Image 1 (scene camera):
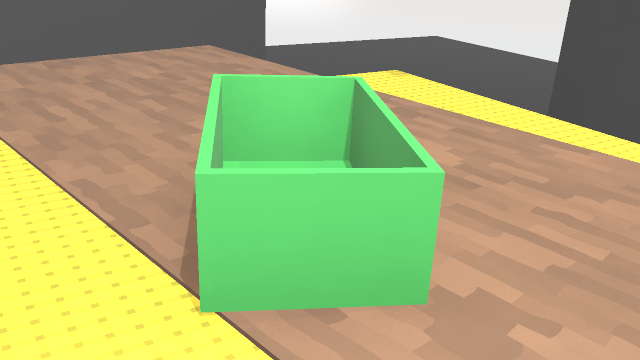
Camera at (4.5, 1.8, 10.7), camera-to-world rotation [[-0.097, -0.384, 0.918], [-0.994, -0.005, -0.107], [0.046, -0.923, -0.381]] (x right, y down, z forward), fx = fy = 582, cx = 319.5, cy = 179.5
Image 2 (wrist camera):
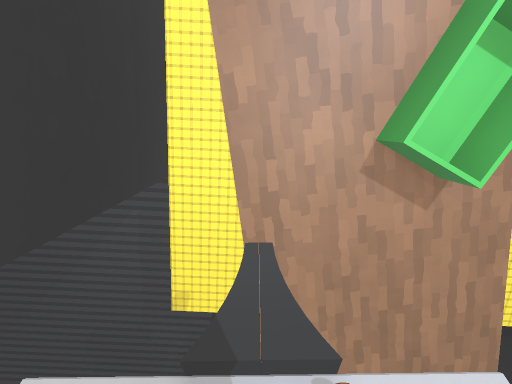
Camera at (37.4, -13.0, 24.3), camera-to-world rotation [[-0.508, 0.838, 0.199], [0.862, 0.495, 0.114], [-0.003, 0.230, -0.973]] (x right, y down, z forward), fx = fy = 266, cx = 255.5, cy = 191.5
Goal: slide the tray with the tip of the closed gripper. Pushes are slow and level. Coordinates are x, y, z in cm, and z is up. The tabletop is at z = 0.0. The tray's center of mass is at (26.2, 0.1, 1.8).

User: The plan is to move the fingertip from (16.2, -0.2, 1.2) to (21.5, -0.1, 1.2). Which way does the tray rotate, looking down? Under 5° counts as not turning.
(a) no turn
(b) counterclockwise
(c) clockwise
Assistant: a
